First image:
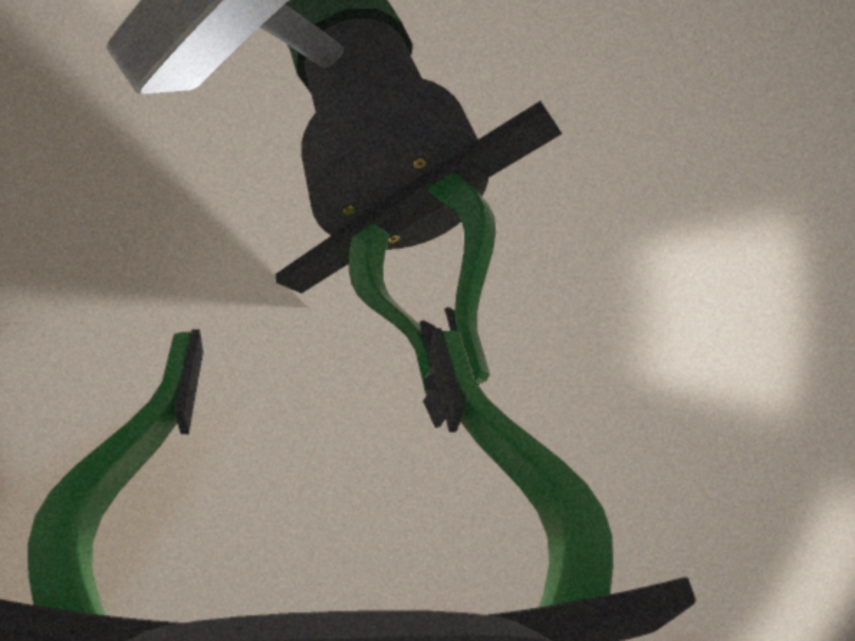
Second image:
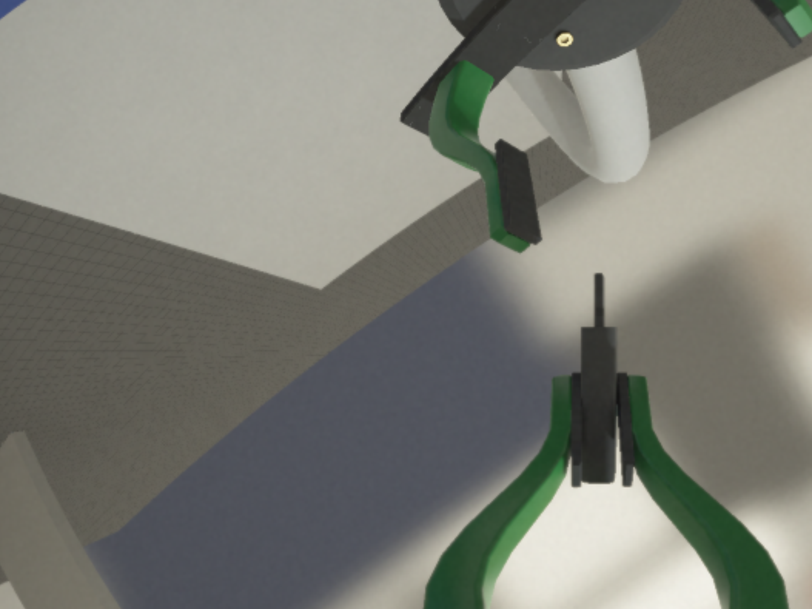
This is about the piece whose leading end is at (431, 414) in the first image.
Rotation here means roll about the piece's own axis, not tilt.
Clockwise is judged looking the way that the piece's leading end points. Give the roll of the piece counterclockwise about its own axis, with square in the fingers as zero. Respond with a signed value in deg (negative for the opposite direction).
6
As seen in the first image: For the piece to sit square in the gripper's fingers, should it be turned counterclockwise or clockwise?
Counterclockwise
